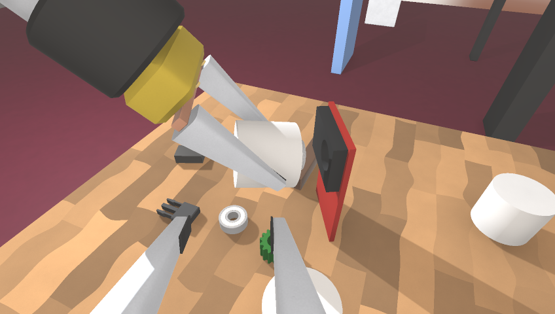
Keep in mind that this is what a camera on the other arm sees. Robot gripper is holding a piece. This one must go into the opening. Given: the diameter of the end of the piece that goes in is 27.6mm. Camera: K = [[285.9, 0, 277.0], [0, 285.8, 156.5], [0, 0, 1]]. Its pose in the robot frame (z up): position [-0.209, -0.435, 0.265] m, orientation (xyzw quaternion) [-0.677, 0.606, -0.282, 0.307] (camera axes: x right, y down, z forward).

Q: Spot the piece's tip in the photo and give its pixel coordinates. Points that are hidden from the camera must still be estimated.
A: (301, 154)
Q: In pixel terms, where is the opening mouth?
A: (324, 155)
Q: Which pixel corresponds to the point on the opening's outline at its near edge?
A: (328, 155)
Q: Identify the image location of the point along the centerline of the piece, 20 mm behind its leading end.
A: (278, 154)
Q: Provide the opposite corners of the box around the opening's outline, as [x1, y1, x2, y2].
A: [321, 139, 328, 171]
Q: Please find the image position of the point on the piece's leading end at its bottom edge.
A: (301, 169)
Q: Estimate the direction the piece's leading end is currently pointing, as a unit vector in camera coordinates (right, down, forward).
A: [0.98, 0.01, 0.22]
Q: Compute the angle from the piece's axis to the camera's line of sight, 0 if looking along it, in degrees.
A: 73
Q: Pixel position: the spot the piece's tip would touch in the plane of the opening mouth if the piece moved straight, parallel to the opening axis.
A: (325, 153)
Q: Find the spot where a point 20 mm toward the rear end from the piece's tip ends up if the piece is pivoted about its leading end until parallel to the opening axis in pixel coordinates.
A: (278, 156)
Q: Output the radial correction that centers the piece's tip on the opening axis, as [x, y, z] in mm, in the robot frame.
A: [0.1, 0.0, -2.0]
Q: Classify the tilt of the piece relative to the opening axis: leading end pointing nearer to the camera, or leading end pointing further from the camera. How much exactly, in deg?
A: 8° further
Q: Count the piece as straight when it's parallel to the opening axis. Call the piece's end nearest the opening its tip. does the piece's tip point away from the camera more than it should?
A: yes
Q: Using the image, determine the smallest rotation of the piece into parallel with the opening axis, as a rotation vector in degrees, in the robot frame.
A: [-8, -2, -4]
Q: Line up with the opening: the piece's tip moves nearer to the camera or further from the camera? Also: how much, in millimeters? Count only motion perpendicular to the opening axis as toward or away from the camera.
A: Can't tell exactly from this view: probably between 10 mm nearer and 6 mm further. A closer look or another angle would help.
